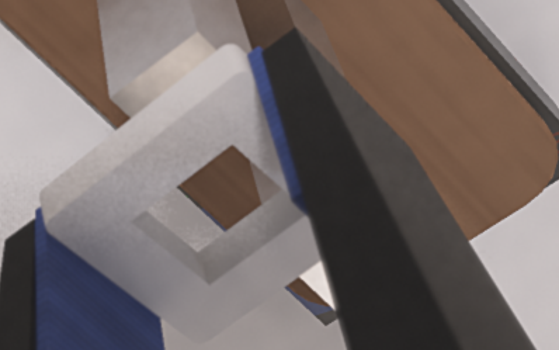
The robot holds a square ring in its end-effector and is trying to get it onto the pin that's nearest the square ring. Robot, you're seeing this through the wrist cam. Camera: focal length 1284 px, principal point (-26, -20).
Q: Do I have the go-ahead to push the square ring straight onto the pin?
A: Not yet. Tilt the square ring's rear end 6 deg to the left and 5 deg toward the viewer, pivoting on its leading end. Shift the square ring 0.0045 m toward the viewer. Then guide it straight on.
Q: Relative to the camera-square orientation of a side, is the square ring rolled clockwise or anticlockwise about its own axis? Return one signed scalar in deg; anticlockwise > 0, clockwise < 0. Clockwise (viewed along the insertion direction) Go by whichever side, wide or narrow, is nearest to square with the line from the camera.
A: 22
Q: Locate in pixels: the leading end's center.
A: (207, 185)
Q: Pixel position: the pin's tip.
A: (189, 100)
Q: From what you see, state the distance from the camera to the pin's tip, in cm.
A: 13.9 cm
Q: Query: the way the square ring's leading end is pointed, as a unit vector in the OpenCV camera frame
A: [-0.10, -0.51, 0.85]
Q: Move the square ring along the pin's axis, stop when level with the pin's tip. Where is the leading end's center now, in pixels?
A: (196, 134)
